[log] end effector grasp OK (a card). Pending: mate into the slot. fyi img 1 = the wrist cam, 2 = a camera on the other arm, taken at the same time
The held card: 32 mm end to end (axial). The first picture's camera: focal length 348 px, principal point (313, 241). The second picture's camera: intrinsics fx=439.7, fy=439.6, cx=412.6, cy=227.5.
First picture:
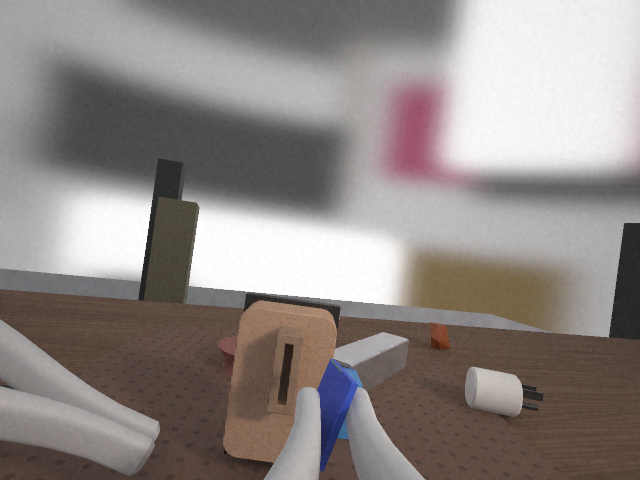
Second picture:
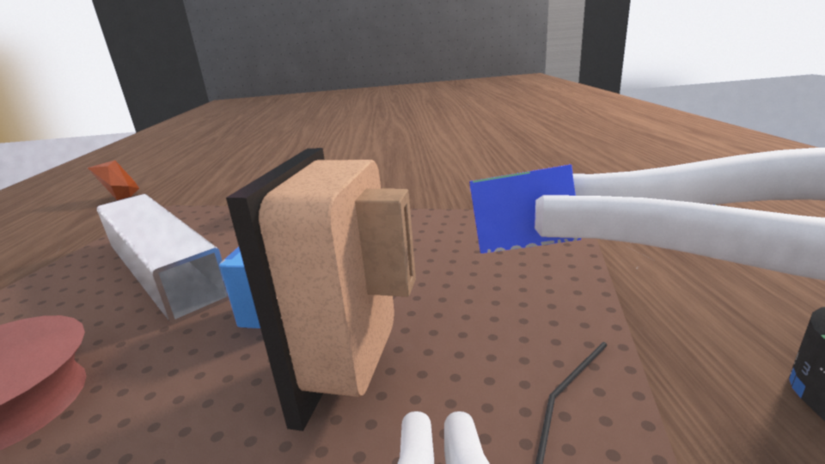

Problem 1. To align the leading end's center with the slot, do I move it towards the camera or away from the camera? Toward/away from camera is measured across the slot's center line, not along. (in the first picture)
away

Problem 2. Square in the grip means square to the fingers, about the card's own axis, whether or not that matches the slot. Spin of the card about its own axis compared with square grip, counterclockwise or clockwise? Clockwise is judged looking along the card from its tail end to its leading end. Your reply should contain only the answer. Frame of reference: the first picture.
clockwise

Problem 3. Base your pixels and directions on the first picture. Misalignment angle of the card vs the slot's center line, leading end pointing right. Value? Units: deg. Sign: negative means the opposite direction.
-7

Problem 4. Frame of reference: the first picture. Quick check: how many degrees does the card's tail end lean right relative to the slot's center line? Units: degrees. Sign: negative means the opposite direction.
7

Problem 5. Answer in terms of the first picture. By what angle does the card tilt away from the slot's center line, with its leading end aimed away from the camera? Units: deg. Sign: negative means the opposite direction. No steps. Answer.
7

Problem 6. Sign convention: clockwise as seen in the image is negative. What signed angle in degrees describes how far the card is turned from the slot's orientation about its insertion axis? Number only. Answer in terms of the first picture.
-17

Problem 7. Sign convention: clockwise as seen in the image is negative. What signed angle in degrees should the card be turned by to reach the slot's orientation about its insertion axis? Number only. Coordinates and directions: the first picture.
17
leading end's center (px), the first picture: (319, 390)
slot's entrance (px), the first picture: (285, 374)
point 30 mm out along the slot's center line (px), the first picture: (277, 409)
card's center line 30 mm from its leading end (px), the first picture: (336, 423)
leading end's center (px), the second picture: (474, 217)
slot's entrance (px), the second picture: (408, 243)
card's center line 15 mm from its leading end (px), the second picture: (521, 210)
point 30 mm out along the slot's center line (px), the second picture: (506, 247)
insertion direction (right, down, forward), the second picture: [-0.97, -0.02, 0.22]
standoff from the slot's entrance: 19.5 mm
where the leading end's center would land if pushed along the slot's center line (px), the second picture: (416, 216)
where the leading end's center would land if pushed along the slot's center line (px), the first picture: (318, 371)
